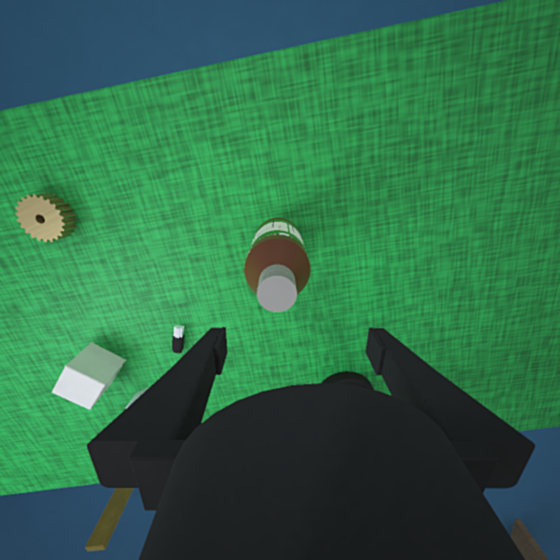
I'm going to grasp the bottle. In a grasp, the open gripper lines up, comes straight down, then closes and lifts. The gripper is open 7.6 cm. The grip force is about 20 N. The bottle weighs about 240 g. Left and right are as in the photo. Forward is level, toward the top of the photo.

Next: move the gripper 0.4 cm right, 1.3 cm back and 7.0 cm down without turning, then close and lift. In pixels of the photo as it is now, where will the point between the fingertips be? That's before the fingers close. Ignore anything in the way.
(296, 303)

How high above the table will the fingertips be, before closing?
14.1 cm

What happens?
A finger catches its edge, and pushes it aside.
